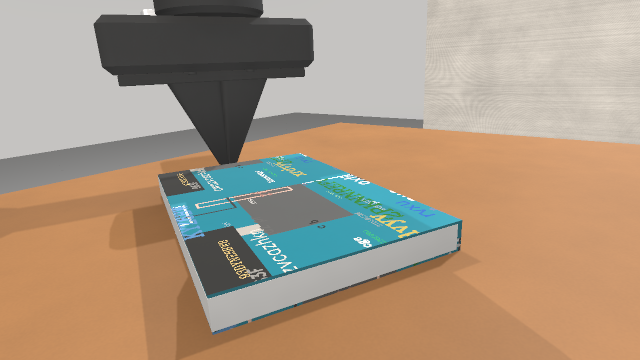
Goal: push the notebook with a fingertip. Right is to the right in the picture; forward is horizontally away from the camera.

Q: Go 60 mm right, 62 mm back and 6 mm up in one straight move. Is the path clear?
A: No.
